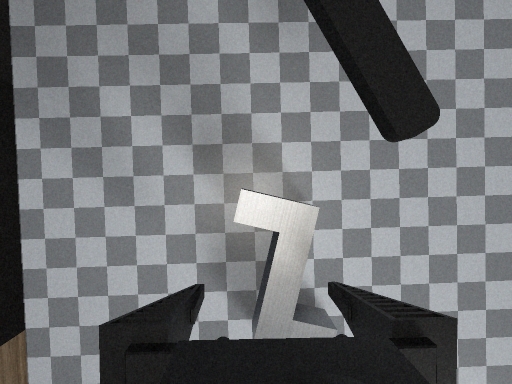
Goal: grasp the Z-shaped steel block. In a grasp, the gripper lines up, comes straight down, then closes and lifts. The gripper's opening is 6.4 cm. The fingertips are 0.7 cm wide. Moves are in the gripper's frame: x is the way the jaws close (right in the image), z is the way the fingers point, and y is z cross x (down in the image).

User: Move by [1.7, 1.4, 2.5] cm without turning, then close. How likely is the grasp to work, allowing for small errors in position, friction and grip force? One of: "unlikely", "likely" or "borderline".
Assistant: likely

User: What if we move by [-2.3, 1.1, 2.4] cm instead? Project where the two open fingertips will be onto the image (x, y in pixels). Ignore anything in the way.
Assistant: [170, 295] and [279, 293]

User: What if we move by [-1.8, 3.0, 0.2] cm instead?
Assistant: [170, 345] and [292, 343]
